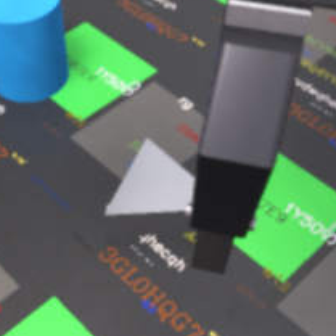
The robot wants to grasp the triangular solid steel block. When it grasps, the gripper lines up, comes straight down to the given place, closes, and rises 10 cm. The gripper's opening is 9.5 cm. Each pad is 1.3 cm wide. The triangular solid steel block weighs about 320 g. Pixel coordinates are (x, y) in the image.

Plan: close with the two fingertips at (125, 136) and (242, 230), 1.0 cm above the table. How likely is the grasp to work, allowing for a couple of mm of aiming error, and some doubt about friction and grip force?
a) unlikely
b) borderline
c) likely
c
